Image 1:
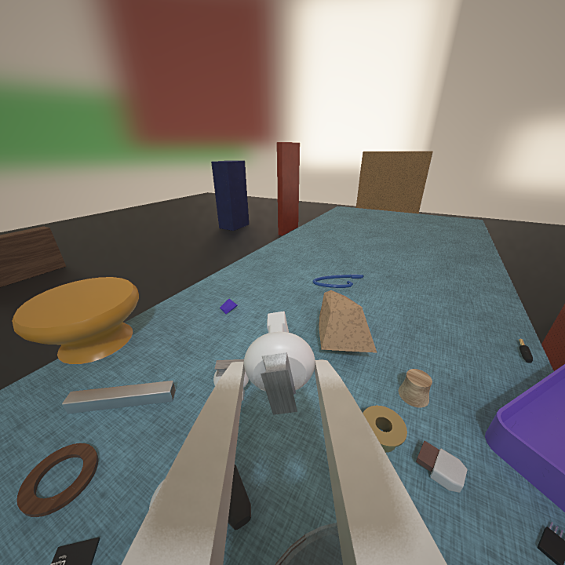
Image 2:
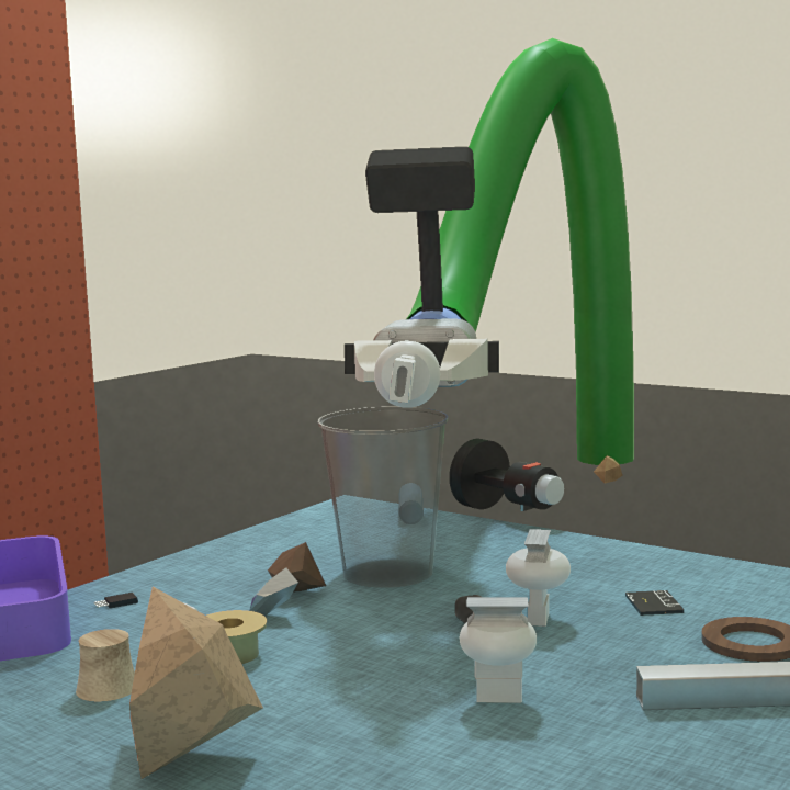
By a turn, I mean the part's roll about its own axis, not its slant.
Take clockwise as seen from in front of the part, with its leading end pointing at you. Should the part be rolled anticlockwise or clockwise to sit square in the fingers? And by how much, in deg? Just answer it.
anticlockwise, 9 degrees
